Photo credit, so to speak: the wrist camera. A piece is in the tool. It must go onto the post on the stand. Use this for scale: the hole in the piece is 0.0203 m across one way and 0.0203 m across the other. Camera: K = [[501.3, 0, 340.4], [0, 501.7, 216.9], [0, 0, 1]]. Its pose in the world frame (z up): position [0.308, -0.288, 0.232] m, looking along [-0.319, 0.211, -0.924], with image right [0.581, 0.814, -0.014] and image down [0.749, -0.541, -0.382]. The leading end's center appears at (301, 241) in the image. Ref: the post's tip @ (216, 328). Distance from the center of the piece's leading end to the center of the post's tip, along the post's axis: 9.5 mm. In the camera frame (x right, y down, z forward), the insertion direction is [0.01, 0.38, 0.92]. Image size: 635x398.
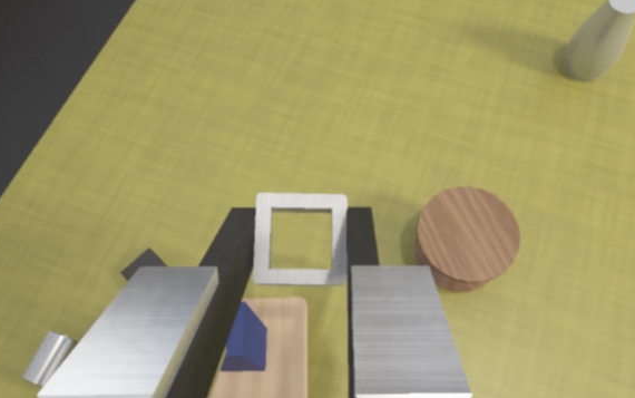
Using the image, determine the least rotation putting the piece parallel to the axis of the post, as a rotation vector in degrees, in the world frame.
[-2, -11, 0]

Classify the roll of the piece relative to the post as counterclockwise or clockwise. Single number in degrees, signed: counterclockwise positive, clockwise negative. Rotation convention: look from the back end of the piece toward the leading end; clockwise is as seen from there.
-1

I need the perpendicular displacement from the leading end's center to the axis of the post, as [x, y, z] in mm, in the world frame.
[5.7, -39.2, 0.0]

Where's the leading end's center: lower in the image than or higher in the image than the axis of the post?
Higher

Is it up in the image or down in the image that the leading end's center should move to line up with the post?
Down

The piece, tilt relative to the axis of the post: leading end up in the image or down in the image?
Up

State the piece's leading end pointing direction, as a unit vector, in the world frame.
[-0.19, 0.04, -0.98]

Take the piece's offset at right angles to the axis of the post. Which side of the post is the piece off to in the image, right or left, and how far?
Right, 28.6 mm

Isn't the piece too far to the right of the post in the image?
Yes

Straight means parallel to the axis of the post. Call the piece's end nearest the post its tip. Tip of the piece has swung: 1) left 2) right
1
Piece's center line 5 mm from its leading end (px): (301, 239)
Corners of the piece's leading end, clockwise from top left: (259, 198), (345, 200), (344, 286), (255, 285)
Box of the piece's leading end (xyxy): [255, 198, 345, 286]
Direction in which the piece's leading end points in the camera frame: [-0.07, 0.21, 0.98]
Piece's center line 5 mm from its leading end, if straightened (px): (300, 236)
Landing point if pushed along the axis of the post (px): (303, 250)
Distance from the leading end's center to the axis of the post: 39.6 mm
